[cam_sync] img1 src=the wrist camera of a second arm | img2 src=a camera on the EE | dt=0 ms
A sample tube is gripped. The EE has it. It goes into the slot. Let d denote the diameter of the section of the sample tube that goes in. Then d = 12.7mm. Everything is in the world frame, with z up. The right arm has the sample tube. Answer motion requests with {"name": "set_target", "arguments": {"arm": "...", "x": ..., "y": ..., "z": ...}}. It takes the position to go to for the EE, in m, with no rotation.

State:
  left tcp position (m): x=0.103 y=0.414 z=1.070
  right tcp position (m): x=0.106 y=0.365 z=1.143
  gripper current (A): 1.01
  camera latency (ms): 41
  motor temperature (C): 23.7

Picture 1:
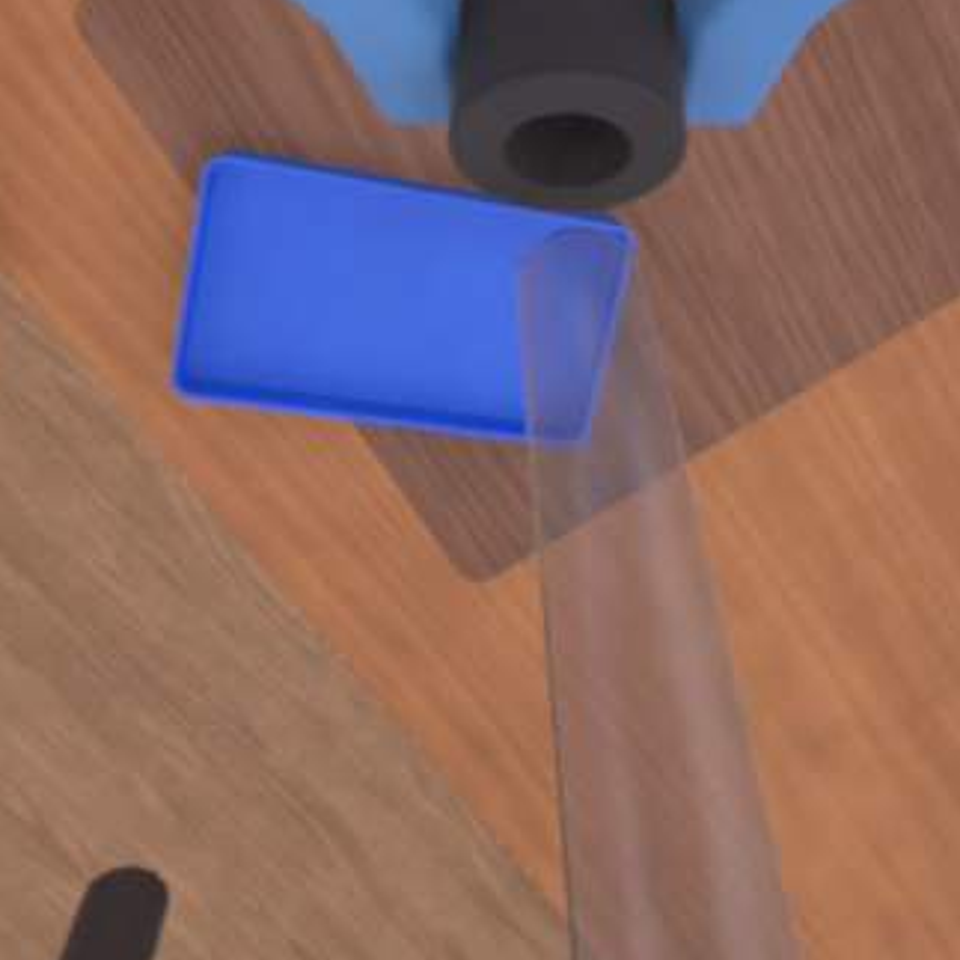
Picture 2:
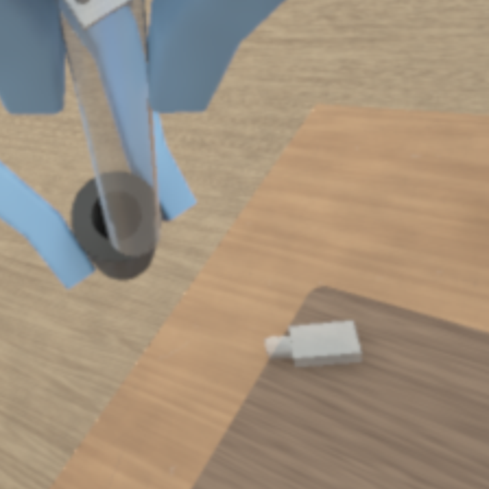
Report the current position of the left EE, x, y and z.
x=0.103 y=0.414 z=1.070
